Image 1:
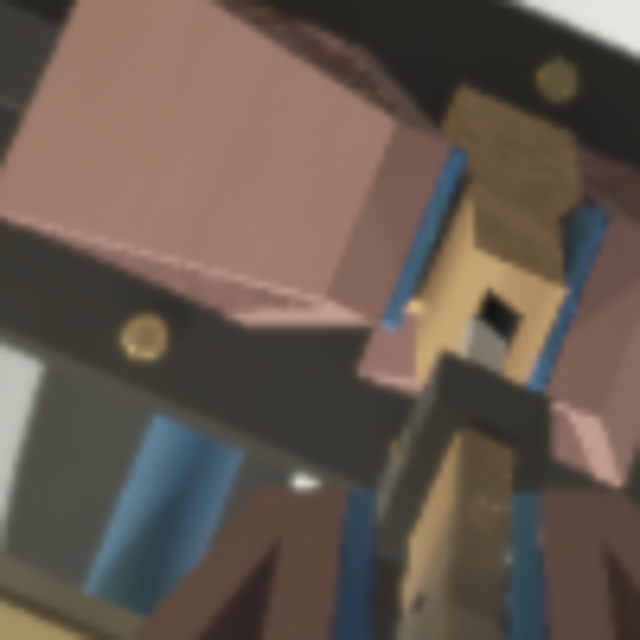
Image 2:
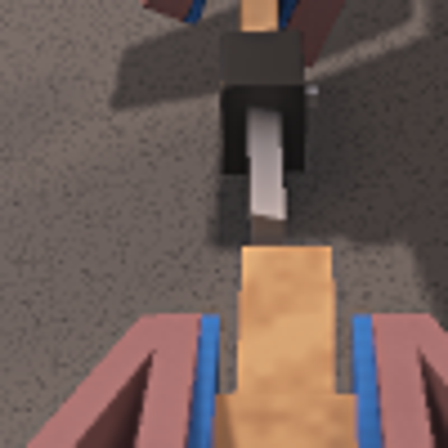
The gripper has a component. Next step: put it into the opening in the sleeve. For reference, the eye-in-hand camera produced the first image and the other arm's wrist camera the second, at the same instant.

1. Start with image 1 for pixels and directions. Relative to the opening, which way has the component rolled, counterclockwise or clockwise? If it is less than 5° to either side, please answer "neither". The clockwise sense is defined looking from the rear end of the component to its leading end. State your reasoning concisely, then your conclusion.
Across its leading end, its midline runs from (455, 349) to (494, 367)
Matched to the opening, that would run from (455, 349) to (494, 367)
So it's rolled about 0°
Answer: neither

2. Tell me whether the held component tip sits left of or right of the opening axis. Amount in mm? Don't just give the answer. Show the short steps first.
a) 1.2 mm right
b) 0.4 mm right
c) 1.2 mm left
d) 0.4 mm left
Leading end at (475, 358), opening at (491, 334)
Gap along the axis ≈ 8.7 mm
Pushed straight in, it lands at (474, 315)
Its miss has a component of 16.5 px left
Scale that way ≈ 13.72 px/mm
Offset = 16.5 / 13.72 = 1.2 mm
Answer: c

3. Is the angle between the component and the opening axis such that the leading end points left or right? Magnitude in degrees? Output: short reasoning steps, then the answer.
Leading end at (475, 358)
30 mm back along its center line: (458, 533)
If it were straight, that would be at (479, 544)
The difference has a component of 20.2 px left
At about 16.9 px/mm, that's 20.2 / 16.9 = 1.2 mm
Its rear end leans asin(1.2 / 30) = 2° that way, so its leading end points right
Answer: 2° right

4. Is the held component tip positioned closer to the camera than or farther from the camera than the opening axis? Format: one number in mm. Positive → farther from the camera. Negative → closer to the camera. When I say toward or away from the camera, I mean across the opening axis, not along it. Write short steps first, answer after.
Image 1: leading end at (475, 358), opening at (491, 334)
Image 2: leading end at (268, 238), opening at (286, 298)
Let g be the gap along the axis, d the offset away from image 1's camera, and s the offset to the right in image 1
s ≈ -1.2 mm
In image 1 it looks 1.5 mm out along the axis: 0.33 g + 0.94 d + 0.01 s = 1.5
In image 2 it looks 4.9 mm out along the axis: 0.63 g + 0.7 d - 0.34 s = 4.9
Solving: g = 8.8 mm, d = -1.5 mm
Answer: -1.5

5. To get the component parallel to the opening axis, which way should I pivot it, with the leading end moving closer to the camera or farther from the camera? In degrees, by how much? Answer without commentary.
1° closer

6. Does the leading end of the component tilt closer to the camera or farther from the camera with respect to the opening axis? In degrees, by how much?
1° farther
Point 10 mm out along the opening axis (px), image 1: (493, 386)
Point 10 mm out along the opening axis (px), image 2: (287, 220)
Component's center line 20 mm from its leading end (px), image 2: (262, 104)
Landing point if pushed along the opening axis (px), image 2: (266, 306)

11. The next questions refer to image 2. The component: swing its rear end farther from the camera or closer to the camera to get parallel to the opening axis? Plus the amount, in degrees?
0°
